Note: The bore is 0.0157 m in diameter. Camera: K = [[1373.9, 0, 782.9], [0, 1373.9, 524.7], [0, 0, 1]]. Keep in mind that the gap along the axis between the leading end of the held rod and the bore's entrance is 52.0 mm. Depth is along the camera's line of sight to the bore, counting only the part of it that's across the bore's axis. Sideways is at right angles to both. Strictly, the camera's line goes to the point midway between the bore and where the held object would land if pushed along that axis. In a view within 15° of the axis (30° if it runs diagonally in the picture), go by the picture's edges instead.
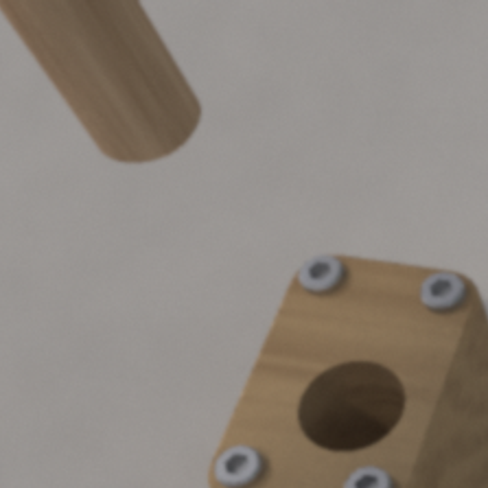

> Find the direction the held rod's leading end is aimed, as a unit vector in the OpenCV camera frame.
[0.08, 0.49, 0.87]
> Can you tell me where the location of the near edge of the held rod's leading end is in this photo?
(167, 155)
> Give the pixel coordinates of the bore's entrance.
(351, 405)
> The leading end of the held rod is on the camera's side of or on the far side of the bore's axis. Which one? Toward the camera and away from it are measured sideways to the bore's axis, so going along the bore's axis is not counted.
far side
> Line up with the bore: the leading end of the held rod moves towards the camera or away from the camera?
towards
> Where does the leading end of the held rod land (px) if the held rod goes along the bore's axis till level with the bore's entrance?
(305, 381)
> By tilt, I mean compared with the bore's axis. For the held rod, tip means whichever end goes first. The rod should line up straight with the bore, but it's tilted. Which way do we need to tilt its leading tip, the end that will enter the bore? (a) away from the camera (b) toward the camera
a
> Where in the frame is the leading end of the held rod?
(152, 129)
